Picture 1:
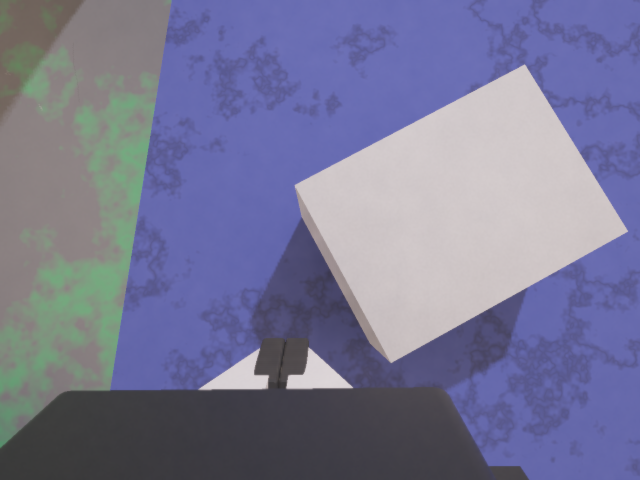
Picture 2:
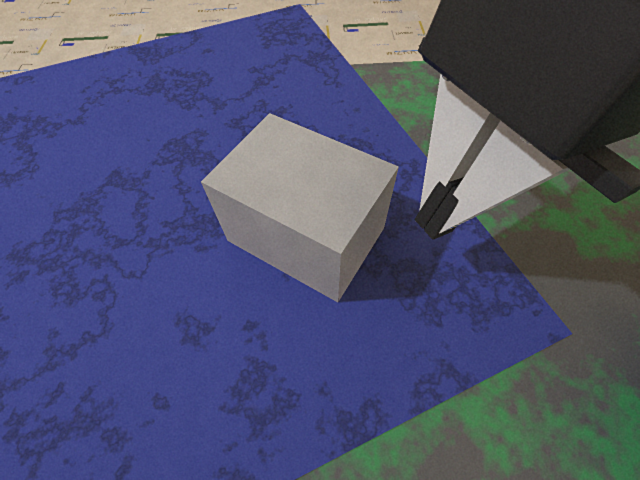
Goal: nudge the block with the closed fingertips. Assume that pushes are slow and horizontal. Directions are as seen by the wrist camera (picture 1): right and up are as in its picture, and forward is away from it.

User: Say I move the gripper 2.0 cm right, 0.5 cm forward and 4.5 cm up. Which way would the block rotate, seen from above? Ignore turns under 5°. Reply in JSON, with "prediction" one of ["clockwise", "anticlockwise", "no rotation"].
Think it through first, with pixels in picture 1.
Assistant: The push goes from (286, 360) to (352, 210).
In picture 1, it goes mostly up.
The center of mass is at (437, 222). Projected to the push's height, it's at (446, 216).
The push's line passes left of the center of mass.
Pushing up, left of the center of mass, turns it clockwise.
Answer: {"prediction": "clockwise"}
